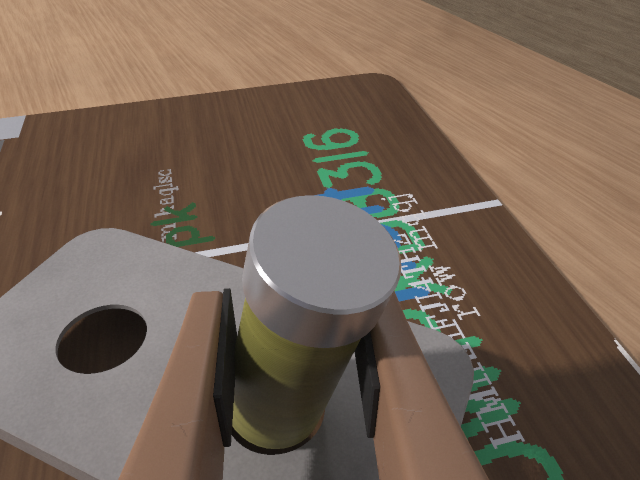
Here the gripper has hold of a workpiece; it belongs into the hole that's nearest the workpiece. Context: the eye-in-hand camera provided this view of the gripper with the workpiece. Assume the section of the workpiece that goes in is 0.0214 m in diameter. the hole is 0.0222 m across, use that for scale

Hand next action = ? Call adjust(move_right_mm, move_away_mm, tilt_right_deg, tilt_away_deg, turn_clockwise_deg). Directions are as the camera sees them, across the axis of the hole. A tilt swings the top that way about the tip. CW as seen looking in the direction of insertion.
adjust(0.1, 0.0, -12, 9, 0)
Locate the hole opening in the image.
(275, 407)
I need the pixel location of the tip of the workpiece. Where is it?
(274, 400)
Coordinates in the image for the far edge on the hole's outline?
(270, 367)
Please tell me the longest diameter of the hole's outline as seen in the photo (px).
100
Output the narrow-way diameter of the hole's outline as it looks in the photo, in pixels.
87
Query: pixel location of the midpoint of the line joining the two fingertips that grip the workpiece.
(294, 311)
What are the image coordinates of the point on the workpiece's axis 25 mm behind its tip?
(295, 339)
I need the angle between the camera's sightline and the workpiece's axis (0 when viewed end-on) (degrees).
27
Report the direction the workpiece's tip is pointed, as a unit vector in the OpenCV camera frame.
[-0.22, 0.66, 0.71]
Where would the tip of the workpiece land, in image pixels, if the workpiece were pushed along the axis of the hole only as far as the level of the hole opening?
(274, 407)
